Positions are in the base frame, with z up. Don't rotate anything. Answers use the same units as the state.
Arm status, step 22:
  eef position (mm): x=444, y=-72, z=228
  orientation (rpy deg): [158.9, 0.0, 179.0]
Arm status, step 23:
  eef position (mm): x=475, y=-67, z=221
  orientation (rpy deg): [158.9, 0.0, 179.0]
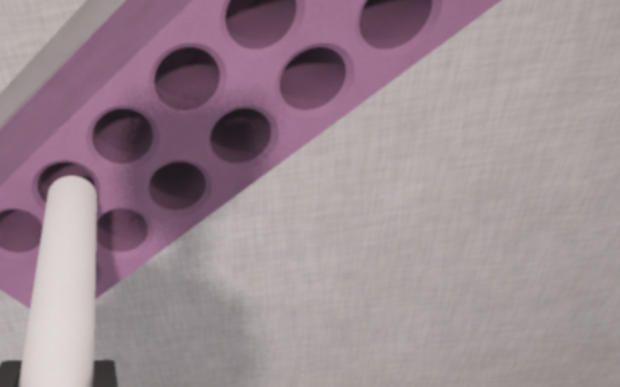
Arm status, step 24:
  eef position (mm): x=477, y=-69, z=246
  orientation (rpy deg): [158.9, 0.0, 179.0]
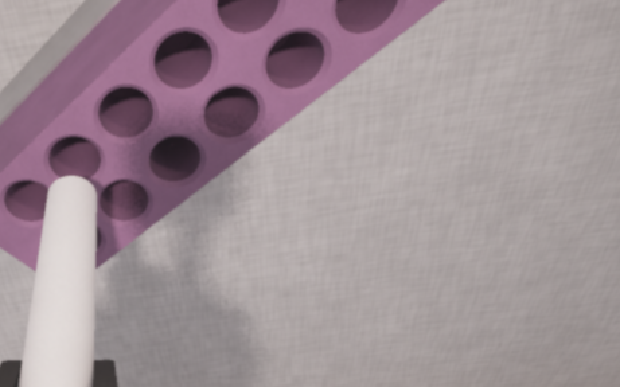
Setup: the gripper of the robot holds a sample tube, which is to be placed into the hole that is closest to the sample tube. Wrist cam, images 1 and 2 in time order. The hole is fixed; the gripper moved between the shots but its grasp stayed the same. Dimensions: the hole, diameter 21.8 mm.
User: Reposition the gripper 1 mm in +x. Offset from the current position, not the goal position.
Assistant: x=1, y=0, z=0

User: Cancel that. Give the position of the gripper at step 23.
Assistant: x=475, y=-67, z=221
